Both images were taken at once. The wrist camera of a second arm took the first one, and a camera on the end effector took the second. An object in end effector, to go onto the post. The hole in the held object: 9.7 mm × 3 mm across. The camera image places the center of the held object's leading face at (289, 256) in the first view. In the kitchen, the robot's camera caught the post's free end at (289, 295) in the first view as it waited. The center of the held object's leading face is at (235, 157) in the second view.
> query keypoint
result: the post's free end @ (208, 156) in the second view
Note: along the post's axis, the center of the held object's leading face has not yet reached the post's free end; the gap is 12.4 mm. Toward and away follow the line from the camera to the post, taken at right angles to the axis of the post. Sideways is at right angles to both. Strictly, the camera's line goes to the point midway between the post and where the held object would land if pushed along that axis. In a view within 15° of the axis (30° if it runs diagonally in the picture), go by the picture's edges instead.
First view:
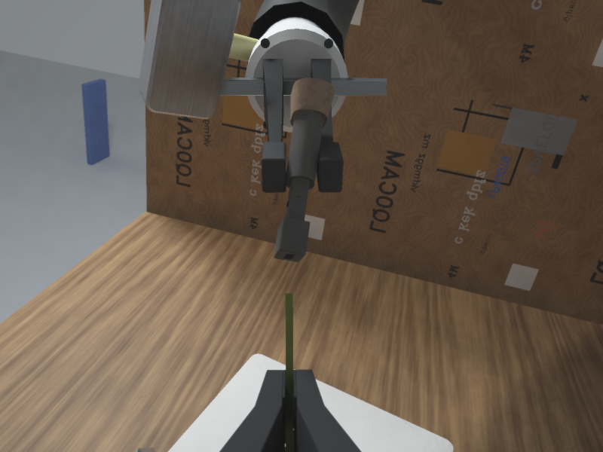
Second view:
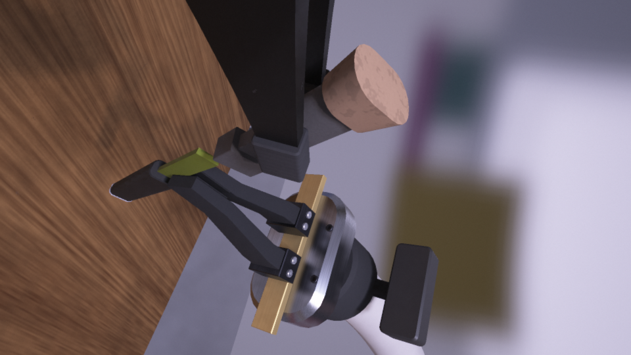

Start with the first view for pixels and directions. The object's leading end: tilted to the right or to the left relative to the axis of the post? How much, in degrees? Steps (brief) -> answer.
Leading end at (289, 256)
50 mm back along its center line: (308, 122)
If it were straight, that would be at (288, 123)
The difference has a component of 19.7 px to the right
At about 2.75 px/mm, that's 19.7 / 2.75 = 7.2 mm
Its tail end leans asin(7.2 / 50) = 8° that way, so its leading end points to the left
So: Left, 8 degrees
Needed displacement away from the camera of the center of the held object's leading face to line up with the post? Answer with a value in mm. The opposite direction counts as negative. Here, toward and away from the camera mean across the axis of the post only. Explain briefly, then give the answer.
The first view: leading end at (289, 256), post at (289, 295)
The second view: leading end at (235, 157), post at (208, 156)
Let g be the gap along the axis, d the offset away from the first view's camera, and s the offset to the right in the first view
s ≈ 0.0 mm
In the first view it looks 13.0 mm out along the axis: 0.99 g - 0.15 d = 13.0
In the second view it looks 3.8 mm across the axis (down is positive): -0.79 d - 0.61 s = 3.8
Solving: g = 12.4 mm, d = -4.8 mm
So: 4.8
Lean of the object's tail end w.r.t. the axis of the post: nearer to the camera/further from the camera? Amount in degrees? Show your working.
Leading end at (289, 256)
50 mm back along its center line: (308, 122)
If it were straight, that would be at (288, 123)
The difference has a component of 2.5 px nearer to the camera
At about 1.34 px/mm, that's 2.5 / 1.34 = 1.9 mm
Its tail end leans asin(1.9 / 50) = 2° that way, so its leading end points further from the camera
So: Nearer, 2 degrees
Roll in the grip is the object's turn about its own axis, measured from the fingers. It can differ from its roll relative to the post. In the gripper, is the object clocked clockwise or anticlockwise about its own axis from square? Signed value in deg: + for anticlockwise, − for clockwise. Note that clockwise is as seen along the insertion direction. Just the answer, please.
8
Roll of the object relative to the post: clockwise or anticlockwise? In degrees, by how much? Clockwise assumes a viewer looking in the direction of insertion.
Anticlockwise, 8 degrees
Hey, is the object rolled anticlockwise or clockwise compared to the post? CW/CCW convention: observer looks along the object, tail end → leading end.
Anticlockwise
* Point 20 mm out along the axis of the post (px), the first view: (288, 238)
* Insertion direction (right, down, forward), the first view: [0.01, 0.96, -0.28]
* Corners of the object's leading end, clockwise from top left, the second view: (218, 136), (255, 155), (251, 177), (211, 160)
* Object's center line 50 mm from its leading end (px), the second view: (345, 104)
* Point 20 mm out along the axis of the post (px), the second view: (233, 146)
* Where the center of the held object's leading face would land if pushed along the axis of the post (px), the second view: (219, 163)
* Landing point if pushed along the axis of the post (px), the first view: (289, 293)
